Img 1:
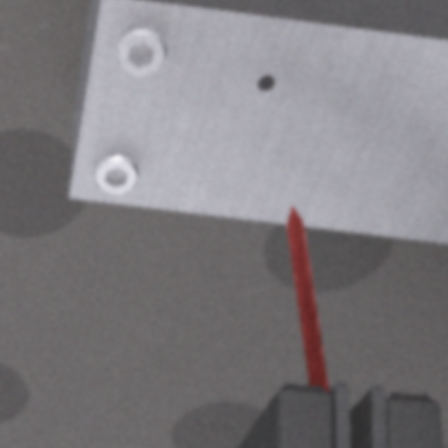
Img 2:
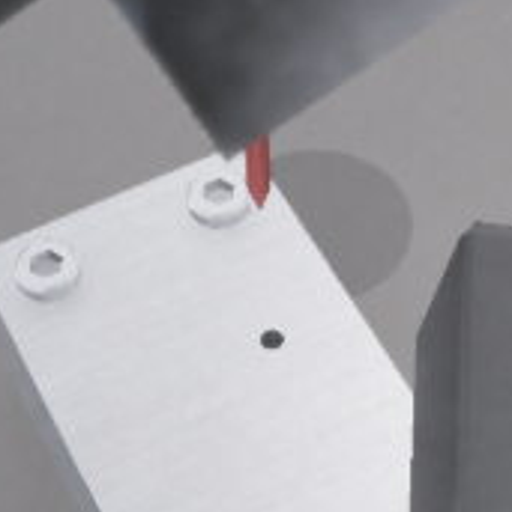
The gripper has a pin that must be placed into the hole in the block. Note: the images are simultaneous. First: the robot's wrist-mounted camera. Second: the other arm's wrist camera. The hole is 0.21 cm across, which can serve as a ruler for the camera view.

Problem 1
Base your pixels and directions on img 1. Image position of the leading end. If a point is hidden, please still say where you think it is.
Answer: (292, 206)

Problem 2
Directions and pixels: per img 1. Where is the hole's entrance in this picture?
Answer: (266, 83)

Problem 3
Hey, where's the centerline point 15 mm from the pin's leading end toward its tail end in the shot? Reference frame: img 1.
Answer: (306, 303)

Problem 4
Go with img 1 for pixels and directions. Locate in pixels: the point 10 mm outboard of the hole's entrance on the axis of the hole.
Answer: (273, 133)

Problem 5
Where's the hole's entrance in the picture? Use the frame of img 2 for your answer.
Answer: (271, 339)

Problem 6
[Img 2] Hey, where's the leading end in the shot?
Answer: (260, 209)

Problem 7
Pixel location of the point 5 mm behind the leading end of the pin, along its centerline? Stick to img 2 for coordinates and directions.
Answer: (257, 167)

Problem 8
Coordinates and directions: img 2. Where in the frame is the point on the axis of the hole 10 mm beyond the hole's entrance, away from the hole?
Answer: (268, 274)

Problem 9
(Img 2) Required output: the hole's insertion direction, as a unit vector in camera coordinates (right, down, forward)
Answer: [0.04, 0.51, 0.86]

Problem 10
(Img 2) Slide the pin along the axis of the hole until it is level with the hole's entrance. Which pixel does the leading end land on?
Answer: (268, 357)

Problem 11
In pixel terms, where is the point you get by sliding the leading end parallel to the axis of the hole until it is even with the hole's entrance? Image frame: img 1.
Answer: (275, 93)

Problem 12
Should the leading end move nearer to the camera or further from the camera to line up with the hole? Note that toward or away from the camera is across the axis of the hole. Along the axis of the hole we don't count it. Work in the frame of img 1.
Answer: nearer

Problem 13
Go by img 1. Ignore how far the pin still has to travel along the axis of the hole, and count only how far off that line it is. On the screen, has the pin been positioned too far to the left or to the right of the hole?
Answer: It has been positioned too far to the right.

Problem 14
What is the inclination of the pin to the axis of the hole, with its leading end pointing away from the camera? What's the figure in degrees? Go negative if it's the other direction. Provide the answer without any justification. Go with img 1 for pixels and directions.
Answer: 0
